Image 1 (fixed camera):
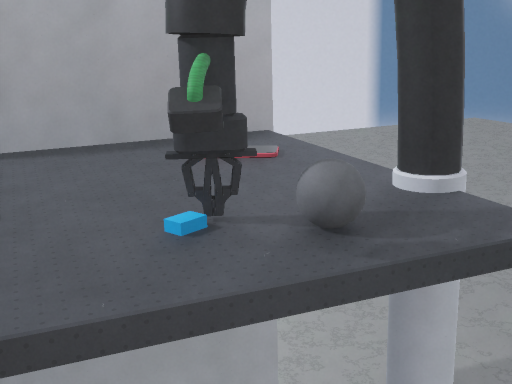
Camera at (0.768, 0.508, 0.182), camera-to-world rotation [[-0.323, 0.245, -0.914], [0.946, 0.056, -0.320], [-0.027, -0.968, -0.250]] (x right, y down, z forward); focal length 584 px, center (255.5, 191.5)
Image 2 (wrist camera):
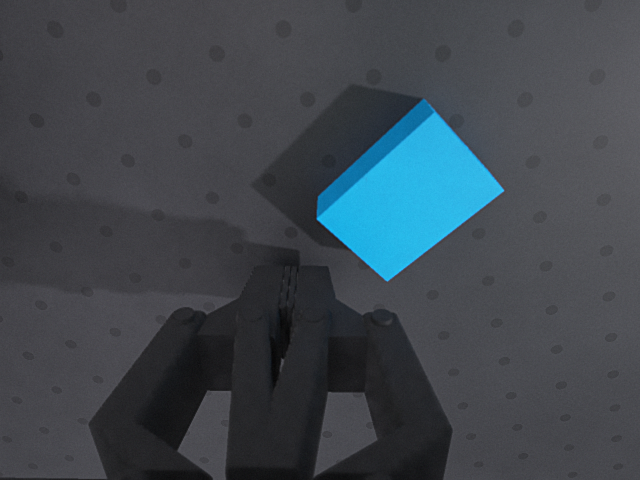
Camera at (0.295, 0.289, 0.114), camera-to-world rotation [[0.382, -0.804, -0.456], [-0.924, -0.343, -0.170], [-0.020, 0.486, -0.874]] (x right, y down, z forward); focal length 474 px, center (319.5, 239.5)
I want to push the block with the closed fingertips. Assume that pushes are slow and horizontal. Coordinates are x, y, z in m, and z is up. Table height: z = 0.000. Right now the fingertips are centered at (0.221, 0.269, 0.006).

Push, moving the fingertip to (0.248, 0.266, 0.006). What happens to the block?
It slides, and turns clockwise by about 15° (seen from above).

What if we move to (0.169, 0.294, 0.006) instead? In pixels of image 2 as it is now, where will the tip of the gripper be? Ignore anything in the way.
(159, 389)
